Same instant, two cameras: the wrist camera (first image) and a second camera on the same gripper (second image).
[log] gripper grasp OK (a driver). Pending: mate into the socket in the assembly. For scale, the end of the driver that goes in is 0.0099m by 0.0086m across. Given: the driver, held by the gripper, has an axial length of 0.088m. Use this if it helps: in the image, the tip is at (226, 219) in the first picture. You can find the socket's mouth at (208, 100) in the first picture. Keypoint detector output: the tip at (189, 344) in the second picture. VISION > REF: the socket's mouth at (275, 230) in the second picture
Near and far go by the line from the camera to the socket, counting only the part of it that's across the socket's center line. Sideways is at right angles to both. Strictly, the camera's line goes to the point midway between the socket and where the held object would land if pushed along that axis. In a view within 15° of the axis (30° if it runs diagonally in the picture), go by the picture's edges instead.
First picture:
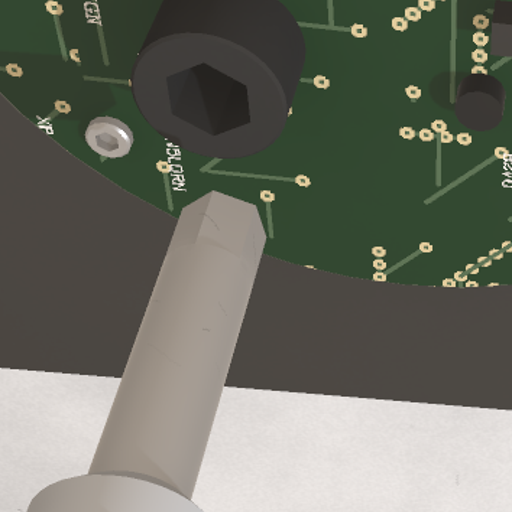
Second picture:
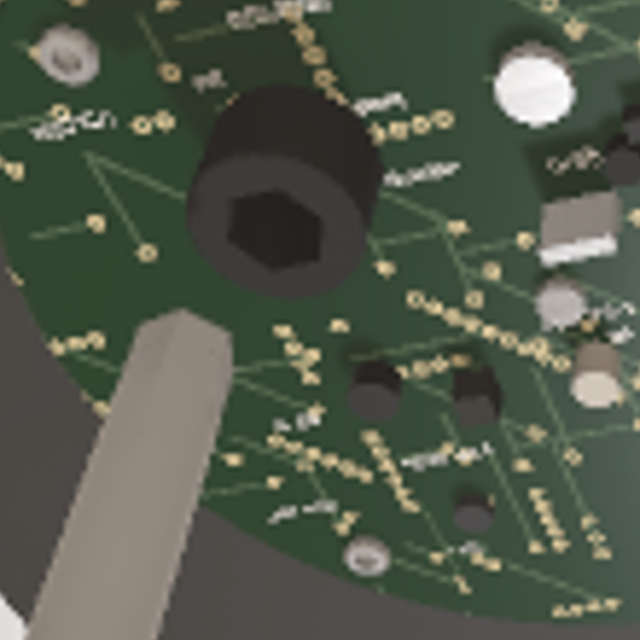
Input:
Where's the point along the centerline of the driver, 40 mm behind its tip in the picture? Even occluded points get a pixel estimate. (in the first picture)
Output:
(142, 479)

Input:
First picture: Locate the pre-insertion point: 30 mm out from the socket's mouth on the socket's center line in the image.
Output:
(144, 267)

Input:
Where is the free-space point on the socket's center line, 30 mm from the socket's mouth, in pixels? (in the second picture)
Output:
(214, 429)

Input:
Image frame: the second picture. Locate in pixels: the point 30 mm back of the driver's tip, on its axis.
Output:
(115, 566)

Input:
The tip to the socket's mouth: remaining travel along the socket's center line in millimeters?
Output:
11 mm

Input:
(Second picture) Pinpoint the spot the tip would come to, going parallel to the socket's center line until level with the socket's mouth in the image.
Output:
(213, 274)

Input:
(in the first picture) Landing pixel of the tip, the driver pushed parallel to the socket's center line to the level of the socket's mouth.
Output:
(246, 160)

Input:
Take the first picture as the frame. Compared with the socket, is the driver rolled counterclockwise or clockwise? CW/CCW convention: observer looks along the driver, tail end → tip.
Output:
counterclockwise

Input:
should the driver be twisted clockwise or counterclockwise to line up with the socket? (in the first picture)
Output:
clockwise

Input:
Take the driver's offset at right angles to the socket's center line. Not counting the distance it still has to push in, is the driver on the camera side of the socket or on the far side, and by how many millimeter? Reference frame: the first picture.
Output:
On the far side, 7 mm.

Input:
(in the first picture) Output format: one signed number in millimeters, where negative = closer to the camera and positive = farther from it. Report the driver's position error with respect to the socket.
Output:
7

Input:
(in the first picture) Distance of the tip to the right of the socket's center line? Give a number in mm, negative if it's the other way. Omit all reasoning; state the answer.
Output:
+6

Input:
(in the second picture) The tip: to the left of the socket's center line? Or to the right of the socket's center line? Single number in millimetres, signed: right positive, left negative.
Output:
-5
